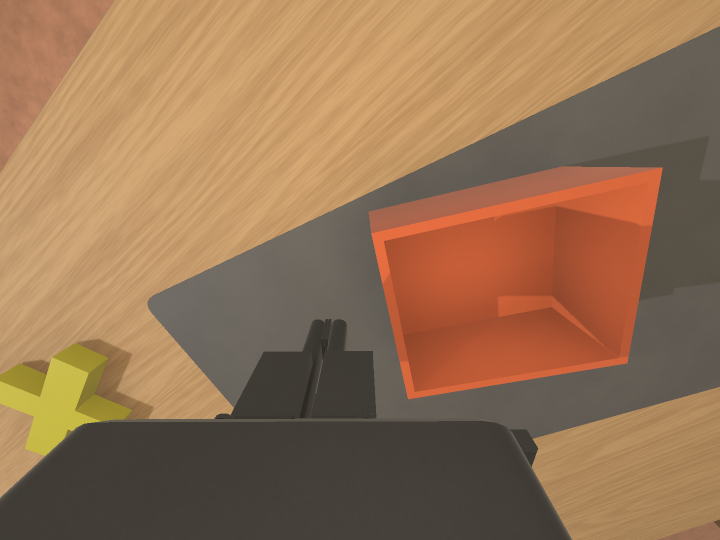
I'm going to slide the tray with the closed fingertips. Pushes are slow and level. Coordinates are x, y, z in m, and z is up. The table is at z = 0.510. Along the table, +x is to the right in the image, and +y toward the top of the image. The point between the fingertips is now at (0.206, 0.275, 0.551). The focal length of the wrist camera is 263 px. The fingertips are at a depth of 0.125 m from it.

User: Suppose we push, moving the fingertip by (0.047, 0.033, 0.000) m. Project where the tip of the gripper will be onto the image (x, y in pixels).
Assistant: (435, 267)

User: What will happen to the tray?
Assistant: It slides, and turns clockwise by about 15° (seen from above).

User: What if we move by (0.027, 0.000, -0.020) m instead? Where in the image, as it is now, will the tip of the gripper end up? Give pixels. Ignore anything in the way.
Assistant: (382, 309)

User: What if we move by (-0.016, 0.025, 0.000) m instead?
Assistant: (291, 283)

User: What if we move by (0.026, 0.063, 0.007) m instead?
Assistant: (391, 196)

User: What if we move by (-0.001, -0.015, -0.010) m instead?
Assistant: (330, 343)
